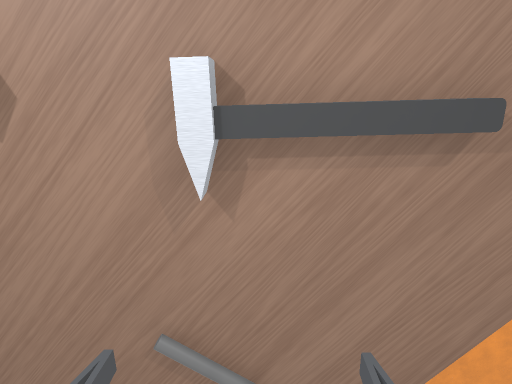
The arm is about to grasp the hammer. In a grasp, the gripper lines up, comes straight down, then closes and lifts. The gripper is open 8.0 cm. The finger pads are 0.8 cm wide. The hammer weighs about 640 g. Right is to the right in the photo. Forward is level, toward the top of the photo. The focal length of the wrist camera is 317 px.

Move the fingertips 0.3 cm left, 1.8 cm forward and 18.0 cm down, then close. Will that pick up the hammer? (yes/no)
no

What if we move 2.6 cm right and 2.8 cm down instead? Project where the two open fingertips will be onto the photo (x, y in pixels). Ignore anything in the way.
[208, 307] and [405, 308]

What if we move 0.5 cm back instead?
[117, 372] and [358, 376]
